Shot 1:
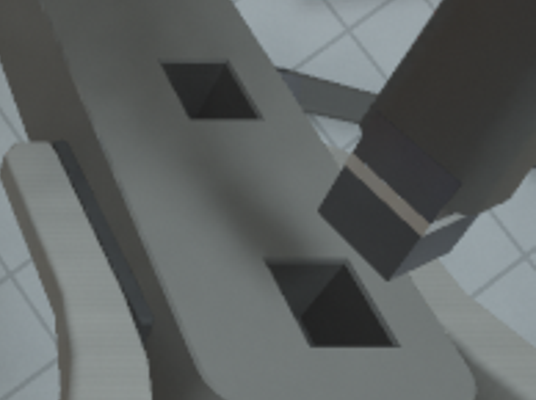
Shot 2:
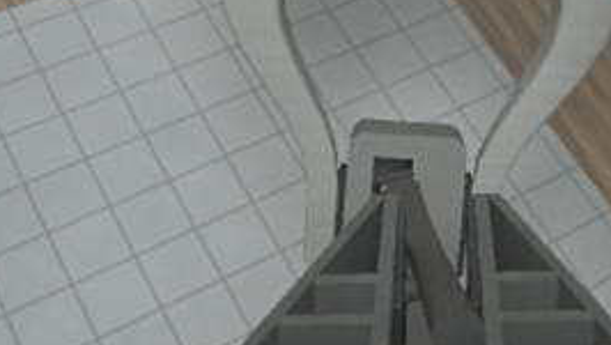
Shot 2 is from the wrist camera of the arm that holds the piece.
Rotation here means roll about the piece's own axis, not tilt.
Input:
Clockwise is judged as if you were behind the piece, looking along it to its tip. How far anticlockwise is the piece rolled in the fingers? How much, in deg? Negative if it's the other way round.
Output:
14.3
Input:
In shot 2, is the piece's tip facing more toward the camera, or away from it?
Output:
Away
